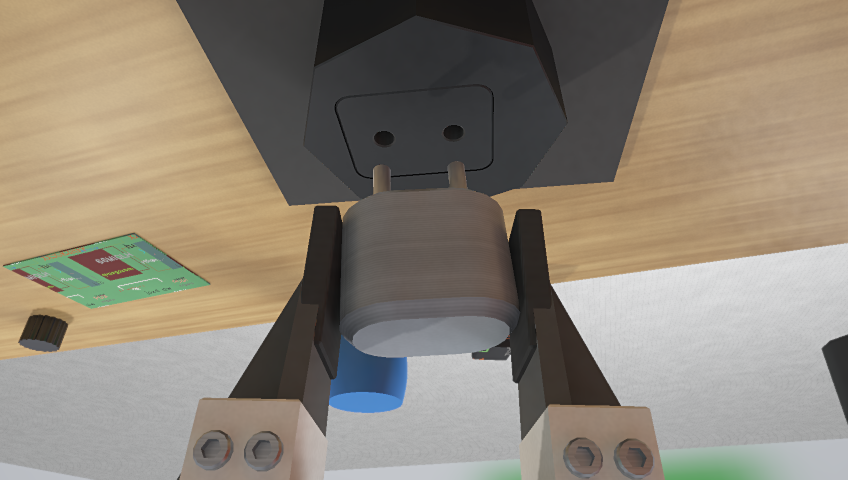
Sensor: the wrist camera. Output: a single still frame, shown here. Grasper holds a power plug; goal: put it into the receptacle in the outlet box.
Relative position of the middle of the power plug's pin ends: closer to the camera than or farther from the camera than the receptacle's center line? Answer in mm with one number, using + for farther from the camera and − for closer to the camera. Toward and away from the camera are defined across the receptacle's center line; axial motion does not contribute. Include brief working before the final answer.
Tip at (418, 167), receptacle at (418, 136)
Gap along the axis ≈ 12.5 mm
Pushed straight in, it lands at (418, 131)
Its miss has a component of 5.1 px closer to the camera
Scale that way ≈ 2.63 px/mm
Offset = 5.1 / 2.63 = 1.9 mm
Answer: -1.9
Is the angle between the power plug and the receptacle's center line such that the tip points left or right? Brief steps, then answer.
Tip at (418, 167)
30 mm back along its center line: (426, 269)
If it were straight, that would be at (419, 269)
The difference has a component of 7.1 px right
At about 4.44 px/mm, that's 7.1 / 4.44 = 1.6 mm
Its rear end leans asin(1.6 / 30) = 3° that way, so its tip points left
Answer: Left
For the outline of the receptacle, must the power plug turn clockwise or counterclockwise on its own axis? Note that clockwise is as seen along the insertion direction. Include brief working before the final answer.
Across its tip, its midline runs from (373, 169) to (463, 165)
Matched to the receptacle, that would run from (374, 172) to (463, 161)
So it's rolled about 7° clockwise
Answer: Counterclockwise
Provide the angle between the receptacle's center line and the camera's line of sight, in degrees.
46 degrees
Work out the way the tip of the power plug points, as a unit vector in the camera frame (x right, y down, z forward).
[-0.06, -0.84, 0.54]
